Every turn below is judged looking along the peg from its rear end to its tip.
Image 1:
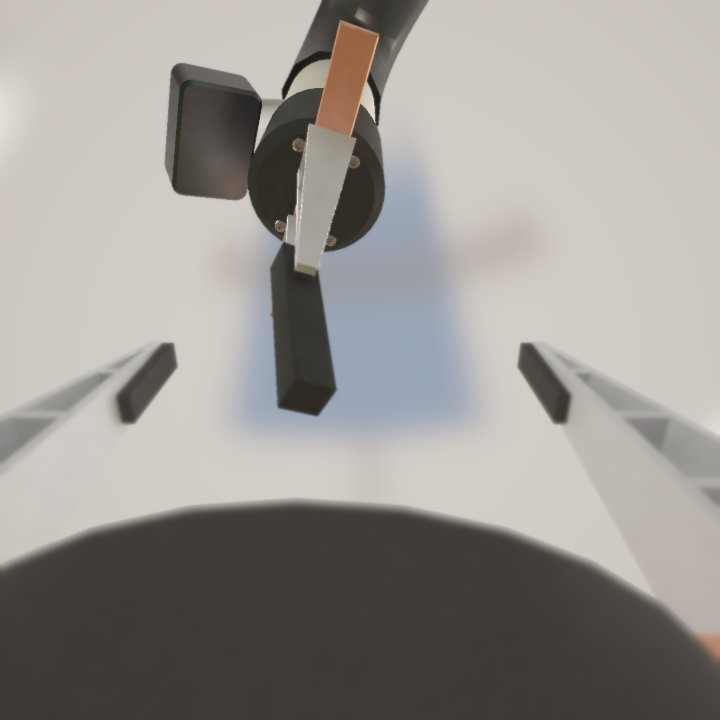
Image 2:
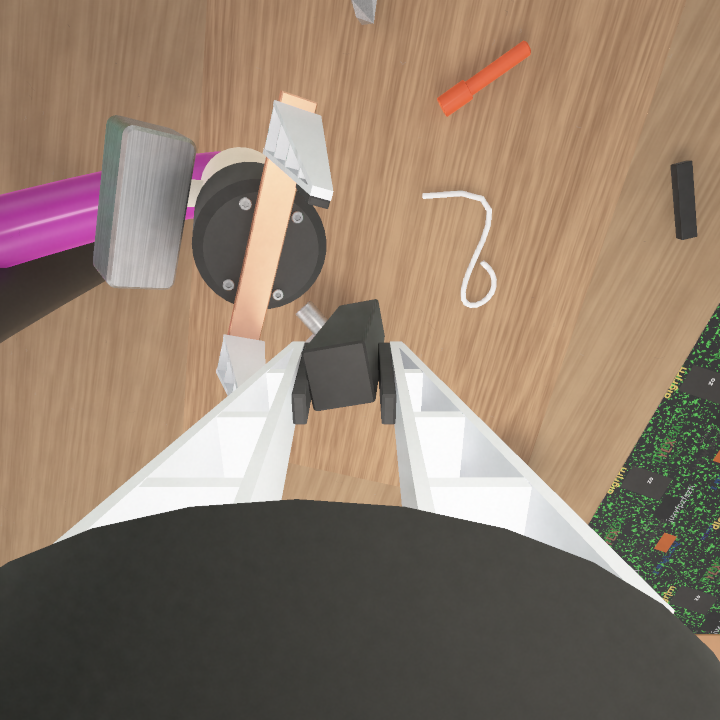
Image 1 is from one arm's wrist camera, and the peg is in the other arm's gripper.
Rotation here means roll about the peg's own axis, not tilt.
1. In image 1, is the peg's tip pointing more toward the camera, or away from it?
toward
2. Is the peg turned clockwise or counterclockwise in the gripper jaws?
counterclockwise
